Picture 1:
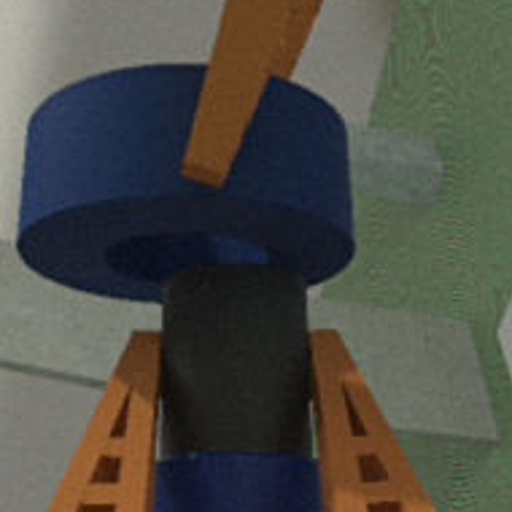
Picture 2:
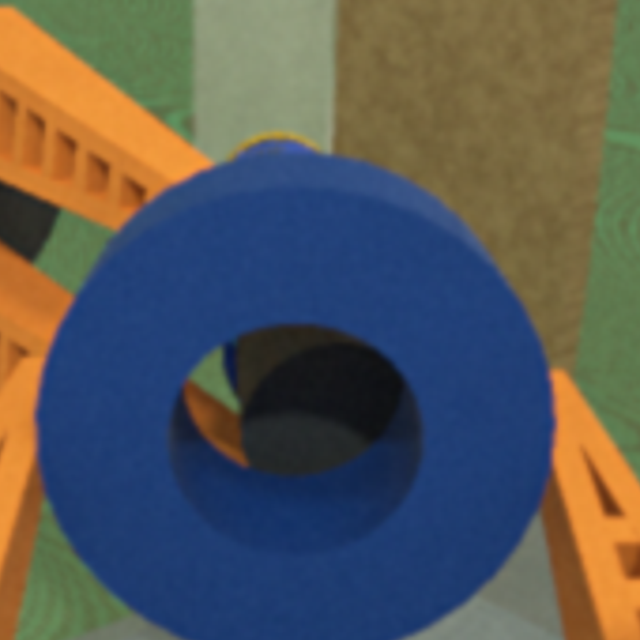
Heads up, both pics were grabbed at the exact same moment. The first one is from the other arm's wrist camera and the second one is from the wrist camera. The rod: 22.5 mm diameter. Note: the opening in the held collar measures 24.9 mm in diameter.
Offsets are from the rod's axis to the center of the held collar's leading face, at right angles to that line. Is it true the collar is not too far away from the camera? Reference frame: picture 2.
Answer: Yes
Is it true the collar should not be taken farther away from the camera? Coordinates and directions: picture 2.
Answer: No
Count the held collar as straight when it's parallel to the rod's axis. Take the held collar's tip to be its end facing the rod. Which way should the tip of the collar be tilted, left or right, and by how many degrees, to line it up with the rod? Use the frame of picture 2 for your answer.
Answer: Left, 3 degrees
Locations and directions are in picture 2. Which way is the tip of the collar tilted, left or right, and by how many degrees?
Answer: Right, 3 degrees
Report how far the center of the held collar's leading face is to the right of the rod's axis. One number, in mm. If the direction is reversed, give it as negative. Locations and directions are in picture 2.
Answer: -3
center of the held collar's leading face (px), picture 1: (185, 260)
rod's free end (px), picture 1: (234, 288)
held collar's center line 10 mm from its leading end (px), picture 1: (186, 199)
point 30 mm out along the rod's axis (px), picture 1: (232, 122)
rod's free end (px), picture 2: (338, 433)
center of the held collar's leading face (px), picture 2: (293, 375)
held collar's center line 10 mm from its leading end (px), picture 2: (294, 408)
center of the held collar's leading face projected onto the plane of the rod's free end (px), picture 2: (292, 369)
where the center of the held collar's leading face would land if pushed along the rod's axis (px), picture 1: (185, 274)
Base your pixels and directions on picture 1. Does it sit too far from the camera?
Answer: No.
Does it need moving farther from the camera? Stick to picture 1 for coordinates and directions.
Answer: Yes.
